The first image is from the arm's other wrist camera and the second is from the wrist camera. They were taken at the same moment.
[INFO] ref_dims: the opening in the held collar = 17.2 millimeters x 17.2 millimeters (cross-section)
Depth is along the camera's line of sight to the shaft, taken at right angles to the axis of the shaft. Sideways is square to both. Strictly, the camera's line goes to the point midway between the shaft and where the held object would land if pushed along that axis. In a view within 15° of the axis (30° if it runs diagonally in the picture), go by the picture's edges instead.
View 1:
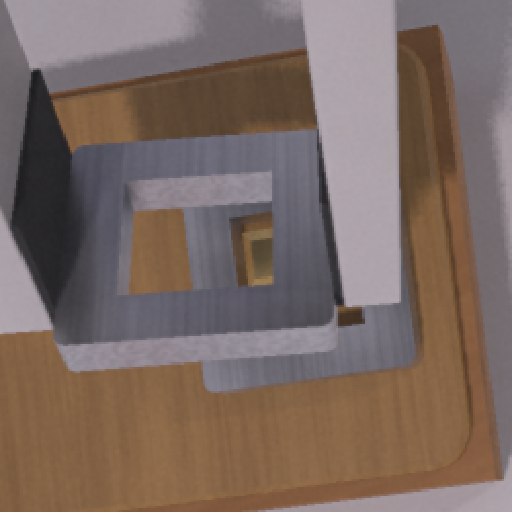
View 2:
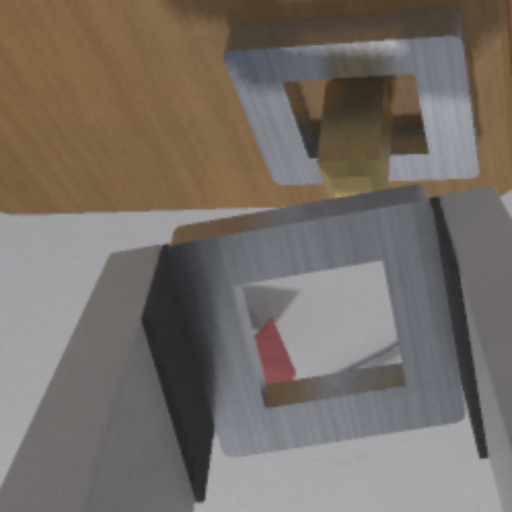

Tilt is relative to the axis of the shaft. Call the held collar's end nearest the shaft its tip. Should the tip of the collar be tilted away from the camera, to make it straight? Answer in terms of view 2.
No
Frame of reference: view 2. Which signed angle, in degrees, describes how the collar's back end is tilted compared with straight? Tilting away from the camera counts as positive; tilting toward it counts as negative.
-32.4°
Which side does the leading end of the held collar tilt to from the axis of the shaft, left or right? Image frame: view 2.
left
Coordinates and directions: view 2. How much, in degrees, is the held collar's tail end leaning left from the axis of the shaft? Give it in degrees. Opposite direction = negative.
-4.0
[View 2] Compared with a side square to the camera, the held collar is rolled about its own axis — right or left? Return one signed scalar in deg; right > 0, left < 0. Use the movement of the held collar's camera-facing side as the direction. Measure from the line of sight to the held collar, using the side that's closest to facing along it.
-9.6
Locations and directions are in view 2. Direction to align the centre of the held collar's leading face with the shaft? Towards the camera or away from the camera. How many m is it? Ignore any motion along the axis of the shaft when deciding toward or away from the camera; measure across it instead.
towards, 0.0033 m
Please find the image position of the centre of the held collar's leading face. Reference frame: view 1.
(204, 260)
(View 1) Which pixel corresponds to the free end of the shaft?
(271, 256)
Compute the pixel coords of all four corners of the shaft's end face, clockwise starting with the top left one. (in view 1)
(250, 240), (287, 234), (292, 273), (254, 278)
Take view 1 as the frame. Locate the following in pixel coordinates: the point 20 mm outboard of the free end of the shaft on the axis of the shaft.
(216, 227)
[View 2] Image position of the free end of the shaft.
(352, 188)
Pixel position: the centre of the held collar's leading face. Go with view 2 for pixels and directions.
(321, 314)
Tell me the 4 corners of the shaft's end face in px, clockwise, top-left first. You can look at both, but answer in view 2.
(329, 178), (368, 176), (374, 198), (336, 199)
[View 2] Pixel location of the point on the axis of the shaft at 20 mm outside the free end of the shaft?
(339, 331)
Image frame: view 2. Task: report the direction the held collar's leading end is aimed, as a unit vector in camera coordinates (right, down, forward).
[0.00, -0.38, 0.92]
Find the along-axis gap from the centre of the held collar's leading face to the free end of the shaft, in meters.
0.0164 m
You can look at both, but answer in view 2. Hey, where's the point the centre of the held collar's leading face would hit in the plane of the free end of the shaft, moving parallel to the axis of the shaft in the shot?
(332, 200)
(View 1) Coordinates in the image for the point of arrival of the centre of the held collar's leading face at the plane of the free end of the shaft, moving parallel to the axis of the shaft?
(250, 280)
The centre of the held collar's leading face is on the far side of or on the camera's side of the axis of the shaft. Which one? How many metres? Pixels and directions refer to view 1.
far side, 0.0011 m
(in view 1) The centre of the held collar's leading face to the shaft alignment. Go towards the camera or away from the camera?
towards
